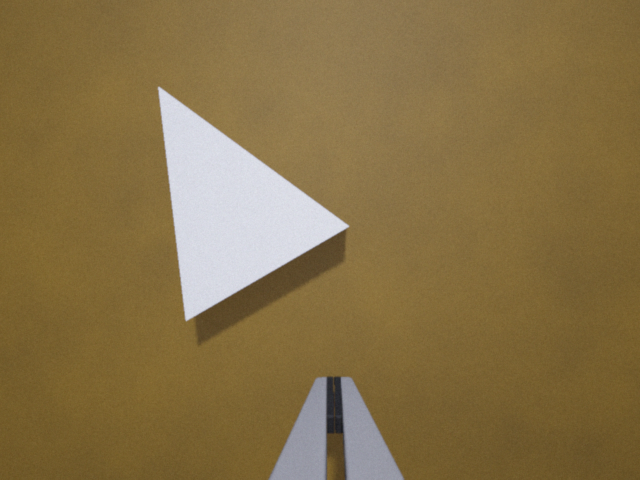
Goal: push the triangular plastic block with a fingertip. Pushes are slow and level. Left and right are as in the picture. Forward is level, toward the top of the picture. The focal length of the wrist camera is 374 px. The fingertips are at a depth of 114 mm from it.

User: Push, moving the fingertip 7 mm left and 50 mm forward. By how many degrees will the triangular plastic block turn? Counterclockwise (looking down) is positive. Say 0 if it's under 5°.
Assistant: 19

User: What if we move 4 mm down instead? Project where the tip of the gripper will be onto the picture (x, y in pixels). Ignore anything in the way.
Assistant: [333, 378]
